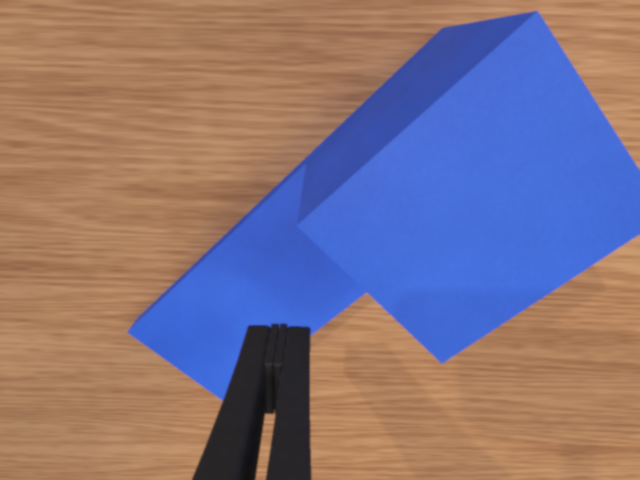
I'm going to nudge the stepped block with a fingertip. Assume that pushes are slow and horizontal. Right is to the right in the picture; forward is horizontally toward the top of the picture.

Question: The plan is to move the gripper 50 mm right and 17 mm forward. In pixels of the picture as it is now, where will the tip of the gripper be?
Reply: [464, 297]

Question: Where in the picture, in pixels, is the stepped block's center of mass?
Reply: [393, 209]

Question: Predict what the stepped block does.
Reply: It slides, and turns counterclockwise by about 20° (seen from above).

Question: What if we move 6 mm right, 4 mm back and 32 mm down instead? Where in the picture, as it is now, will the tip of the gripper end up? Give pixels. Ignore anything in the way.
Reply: [306, 298]

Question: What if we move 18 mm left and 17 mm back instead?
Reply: [223, 391]

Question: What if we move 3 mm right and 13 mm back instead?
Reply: [292, 382]

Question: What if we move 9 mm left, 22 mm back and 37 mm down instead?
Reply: [269, 329]

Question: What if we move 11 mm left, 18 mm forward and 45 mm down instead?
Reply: [259, 227]

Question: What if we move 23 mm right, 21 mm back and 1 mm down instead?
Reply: [357, 397]
